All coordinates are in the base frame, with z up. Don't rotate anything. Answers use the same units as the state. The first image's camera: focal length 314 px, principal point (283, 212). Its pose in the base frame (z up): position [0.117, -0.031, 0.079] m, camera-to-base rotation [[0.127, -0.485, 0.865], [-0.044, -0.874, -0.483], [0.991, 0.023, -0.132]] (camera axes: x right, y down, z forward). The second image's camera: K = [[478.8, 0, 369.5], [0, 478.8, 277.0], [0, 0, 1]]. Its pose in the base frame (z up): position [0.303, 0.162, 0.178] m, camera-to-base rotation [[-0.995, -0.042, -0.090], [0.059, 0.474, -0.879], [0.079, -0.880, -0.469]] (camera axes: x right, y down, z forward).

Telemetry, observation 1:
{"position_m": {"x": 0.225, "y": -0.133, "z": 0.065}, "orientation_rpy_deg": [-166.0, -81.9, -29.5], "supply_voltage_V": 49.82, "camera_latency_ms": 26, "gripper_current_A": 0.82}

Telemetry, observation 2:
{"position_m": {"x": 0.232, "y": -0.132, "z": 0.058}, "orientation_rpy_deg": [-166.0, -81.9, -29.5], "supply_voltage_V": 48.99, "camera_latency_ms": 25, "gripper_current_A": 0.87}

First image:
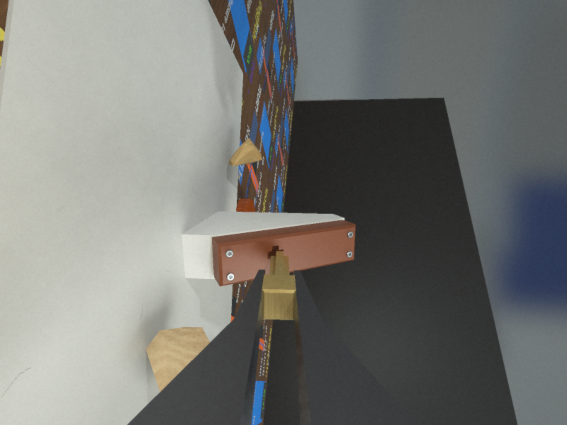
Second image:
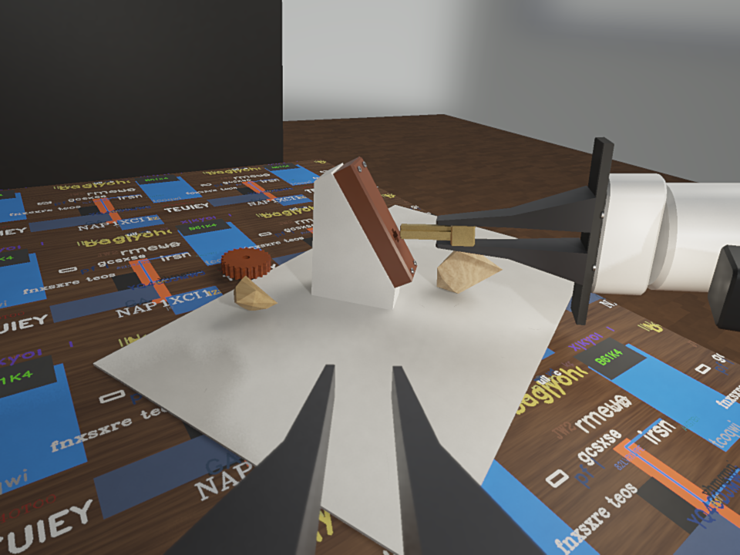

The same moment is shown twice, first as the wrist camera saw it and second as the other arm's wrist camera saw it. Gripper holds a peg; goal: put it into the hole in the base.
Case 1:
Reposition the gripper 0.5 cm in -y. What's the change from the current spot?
{"x": 0.000, "y": -0.005, "z": 0.000}

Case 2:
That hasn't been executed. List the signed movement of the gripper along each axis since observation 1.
{"x": 0.007, "y": 0.001, "z": -0.007}

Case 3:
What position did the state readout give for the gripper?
{"x": 0.232, "y": -0.132, "z": 0.058}
